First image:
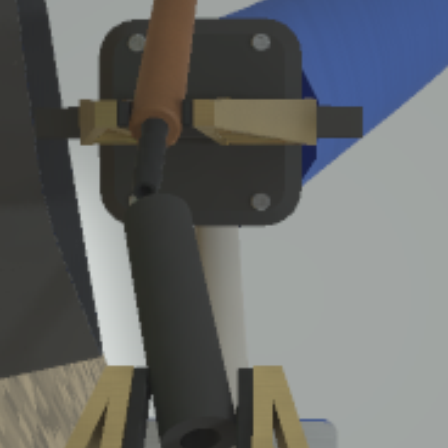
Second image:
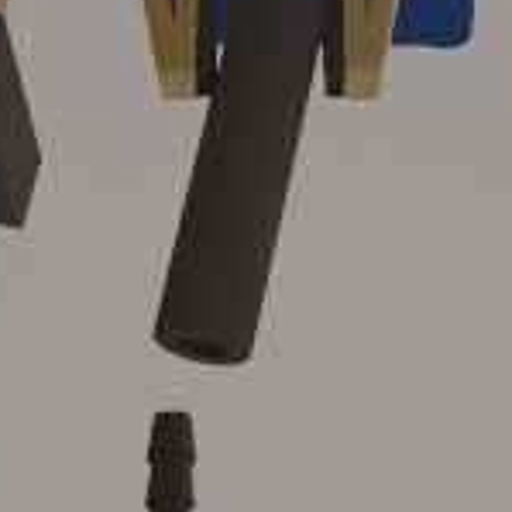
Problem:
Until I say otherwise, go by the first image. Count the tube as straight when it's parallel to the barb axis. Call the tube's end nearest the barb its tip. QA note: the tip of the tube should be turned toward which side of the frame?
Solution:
Right

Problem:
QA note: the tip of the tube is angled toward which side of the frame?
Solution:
Left

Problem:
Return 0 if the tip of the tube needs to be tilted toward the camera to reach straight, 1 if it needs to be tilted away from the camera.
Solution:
1

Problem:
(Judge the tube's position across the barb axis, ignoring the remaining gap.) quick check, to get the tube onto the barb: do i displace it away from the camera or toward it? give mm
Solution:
away from the camera, 2 mm

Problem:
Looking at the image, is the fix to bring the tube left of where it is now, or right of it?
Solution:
The fix is to bring it left.
